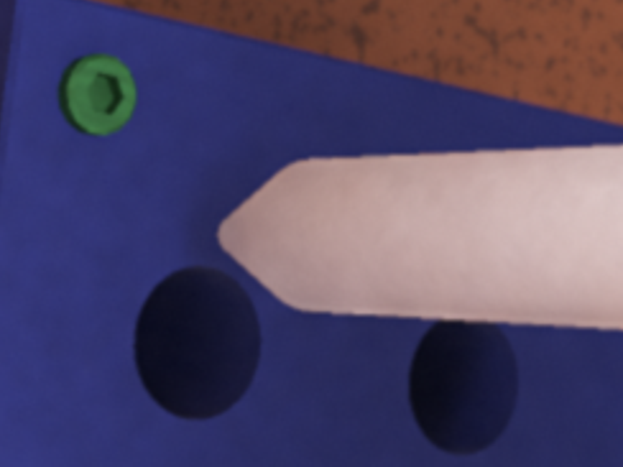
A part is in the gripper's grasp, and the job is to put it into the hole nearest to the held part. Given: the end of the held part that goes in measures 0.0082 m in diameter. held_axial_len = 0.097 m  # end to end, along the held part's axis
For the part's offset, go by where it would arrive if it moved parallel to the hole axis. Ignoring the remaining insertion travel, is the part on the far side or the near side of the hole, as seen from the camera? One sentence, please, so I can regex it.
It is on the near side.
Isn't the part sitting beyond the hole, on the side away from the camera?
No
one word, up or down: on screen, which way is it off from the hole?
up
